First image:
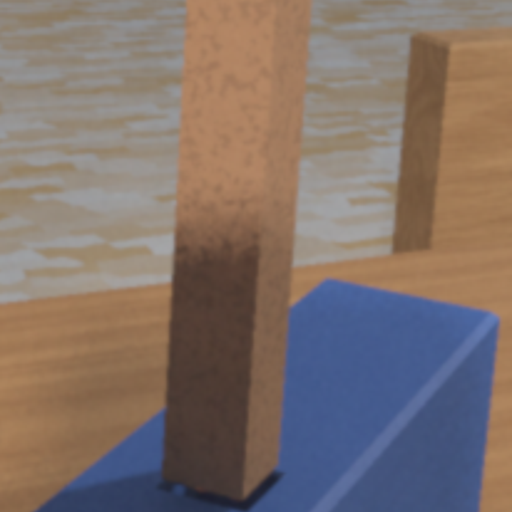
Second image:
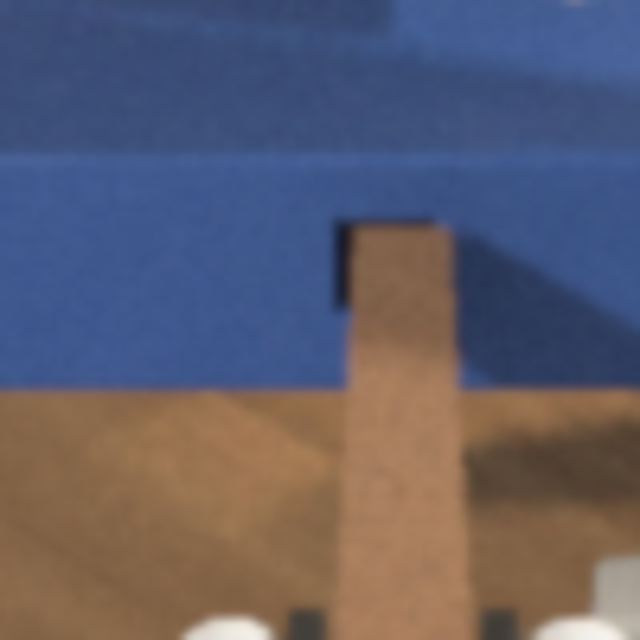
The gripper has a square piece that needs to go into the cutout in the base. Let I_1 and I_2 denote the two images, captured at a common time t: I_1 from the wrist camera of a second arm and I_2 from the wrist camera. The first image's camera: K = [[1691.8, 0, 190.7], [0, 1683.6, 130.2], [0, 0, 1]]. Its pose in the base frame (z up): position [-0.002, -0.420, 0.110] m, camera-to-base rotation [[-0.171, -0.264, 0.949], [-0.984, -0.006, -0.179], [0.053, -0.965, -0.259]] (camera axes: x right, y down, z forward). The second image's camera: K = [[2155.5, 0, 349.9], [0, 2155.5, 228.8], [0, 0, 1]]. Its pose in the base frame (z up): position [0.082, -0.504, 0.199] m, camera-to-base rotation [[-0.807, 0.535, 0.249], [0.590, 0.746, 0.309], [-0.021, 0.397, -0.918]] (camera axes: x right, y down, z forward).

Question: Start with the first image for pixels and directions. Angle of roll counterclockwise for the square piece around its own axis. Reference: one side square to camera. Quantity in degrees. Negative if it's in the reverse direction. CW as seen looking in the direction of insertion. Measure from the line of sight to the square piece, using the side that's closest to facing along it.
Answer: -23
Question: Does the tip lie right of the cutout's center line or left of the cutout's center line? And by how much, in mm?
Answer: 0.1 mm left
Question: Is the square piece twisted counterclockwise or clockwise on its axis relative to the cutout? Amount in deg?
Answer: 0 deg
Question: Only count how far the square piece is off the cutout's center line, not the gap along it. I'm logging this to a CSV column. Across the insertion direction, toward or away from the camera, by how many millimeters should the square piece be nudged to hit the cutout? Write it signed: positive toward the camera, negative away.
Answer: -1.3
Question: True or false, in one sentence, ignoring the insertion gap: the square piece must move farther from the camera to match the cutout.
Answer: True, it must move farther from the camera.
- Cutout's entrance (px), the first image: (221, 480)
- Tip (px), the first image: (220, 476)
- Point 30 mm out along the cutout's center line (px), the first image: (243, 134)
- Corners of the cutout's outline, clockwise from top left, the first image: (160, 487), (199, 452), (281, 473), (244, 510)
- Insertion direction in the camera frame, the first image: [-0.05, 0.96, 0.26]
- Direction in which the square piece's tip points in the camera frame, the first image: [-0.05, 0.96, 0.26]
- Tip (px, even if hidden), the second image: (402, 267)
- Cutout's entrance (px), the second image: (386, 266)
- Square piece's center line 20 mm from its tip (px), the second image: (402, 387)
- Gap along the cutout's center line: 1.1 mm
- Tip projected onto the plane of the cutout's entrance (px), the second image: (402, 262)
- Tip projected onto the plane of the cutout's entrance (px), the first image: (219, 487)
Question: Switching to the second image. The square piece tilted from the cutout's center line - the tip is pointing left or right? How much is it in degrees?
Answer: 0 deg
